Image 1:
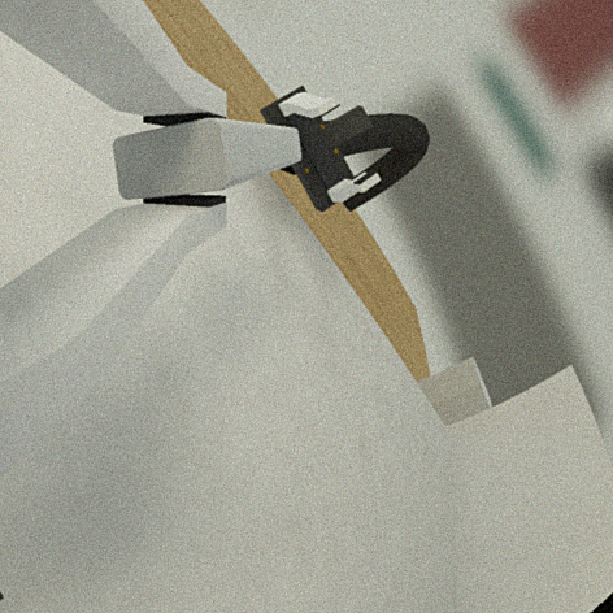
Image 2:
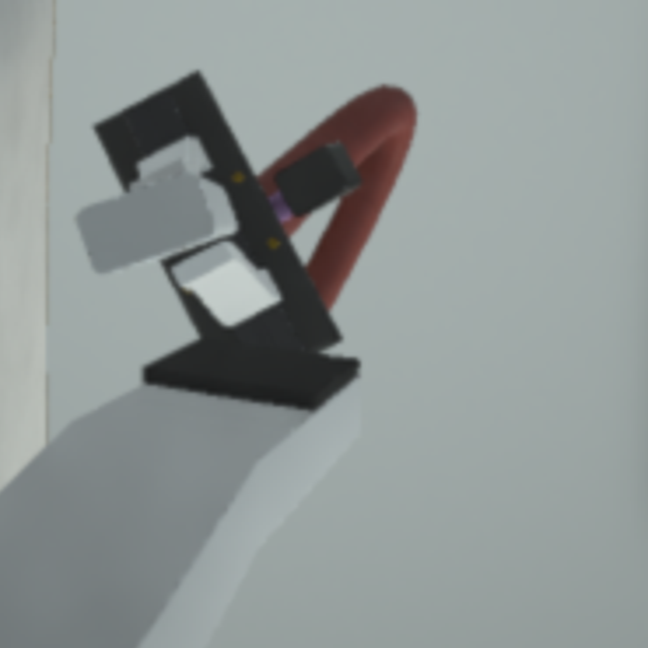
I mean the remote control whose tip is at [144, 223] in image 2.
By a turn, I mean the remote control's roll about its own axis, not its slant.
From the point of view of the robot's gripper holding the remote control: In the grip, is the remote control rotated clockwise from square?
no
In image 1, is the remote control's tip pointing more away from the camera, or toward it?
away
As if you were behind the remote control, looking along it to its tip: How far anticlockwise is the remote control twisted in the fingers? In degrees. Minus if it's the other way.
8
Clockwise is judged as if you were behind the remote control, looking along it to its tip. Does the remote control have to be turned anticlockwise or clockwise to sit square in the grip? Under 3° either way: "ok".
clockwise
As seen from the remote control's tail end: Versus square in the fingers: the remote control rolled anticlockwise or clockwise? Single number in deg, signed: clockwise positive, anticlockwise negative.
-8
